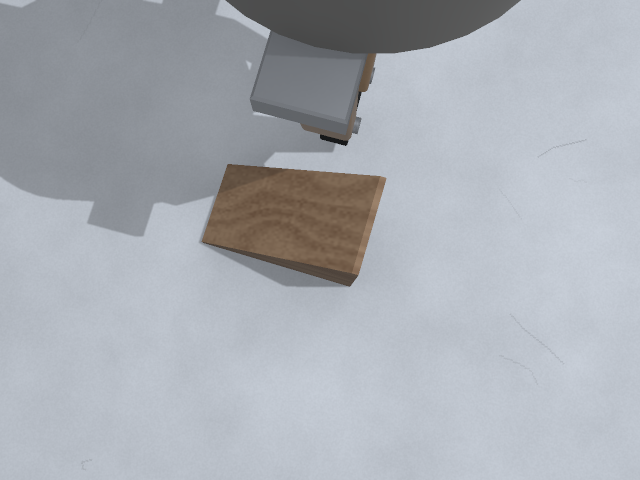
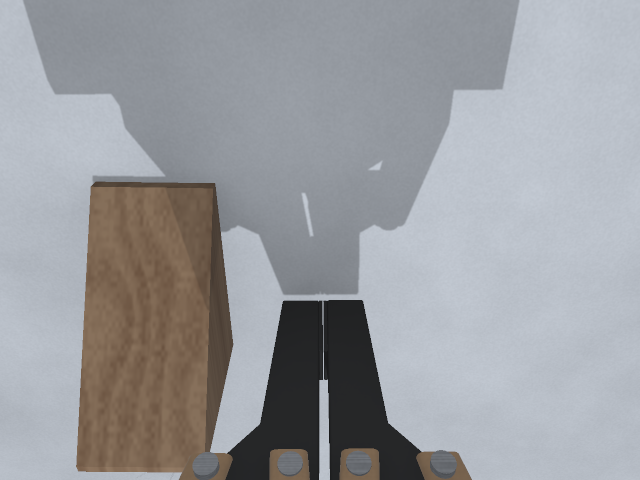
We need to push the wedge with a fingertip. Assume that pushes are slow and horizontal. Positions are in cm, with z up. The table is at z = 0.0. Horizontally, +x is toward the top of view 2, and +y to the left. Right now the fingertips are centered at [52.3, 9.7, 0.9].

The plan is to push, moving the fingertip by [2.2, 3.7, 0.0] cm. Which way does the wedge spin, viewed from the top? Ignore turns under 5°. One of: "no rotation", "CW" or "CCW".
CCW

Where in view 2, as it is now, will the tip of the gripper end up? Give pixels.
[177, 247]

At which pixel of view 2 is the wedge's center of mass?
[161, 329]

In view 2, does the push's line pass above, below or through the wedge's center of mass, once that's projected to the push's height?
Above it
